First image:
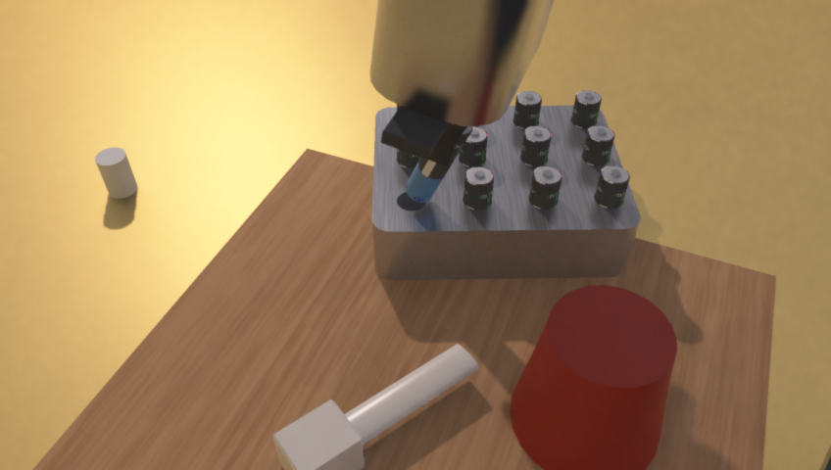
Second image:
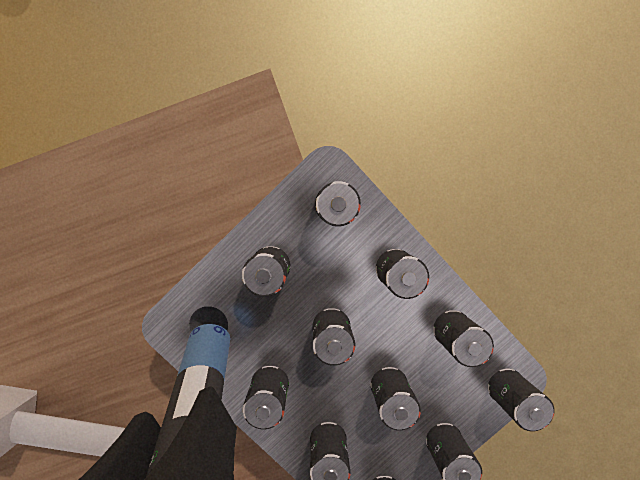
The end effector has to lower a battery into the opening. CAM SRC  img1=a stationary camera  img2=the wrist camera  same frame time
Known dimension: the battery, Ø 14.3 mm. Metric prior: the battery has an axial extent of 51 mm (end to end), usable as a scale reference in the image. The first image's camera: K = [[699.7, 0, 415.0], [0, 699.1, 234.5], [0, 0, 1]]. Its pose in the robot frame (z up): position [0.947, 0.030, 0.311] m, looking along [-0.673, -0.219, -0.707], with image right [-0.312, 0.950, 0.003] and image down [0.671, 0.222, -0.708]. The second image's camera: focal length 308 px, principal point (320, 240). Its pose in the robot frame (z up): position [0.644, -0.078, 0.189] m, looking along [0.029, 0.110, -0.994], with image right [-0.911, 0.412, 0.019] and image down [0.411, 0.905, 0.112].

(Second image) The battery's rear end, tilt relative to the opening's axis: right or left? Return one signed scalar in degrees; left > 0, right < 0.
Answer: -8
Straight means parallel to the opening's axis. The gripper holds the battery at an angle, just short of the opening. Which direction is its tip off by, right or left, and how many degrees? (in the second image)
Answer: Left, 8 degrees
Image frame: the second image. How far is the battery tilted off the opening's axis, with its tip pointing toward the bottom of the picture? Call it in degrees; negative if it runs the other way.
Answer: -20
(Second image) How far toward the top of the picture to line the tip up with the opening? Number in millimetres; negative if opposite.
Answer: 2.6
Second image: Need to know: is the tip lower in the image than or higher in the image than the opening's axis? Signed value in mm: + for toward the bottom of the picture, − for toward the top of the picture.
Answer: 2.6
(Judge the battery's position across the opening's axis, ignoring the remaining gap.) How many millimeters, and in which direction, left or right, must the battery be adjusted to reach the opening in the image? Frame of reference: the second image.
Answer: 2.5 mm, left
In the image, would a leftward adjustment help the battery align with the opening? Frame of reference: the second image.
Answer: Yes
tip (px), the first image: (418, 191)
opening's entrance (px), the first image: (411, 200)
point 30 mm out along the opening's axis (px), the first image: (411, 153)
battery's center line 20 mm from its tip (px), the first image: (433, 165)
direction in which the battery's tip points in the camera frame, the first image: [-0.35, 0.56, 0.75]
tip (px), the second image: (210, 338)
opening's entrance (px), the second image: (208, 325)
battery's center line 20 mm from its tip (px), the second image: (199, 386)
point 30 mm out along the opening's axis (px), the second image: (173, 365)
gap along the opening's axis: 6.3 mm
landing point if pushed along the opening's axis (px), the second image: (215, 331)
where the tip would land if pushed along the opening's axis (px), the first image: (418, 200)
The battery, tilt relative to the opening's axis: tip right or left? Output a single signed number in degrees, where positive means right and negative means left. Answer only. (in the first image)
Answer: -20
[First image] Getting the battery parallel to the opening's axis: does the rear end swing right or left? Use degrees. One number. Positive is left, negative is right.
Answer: 20
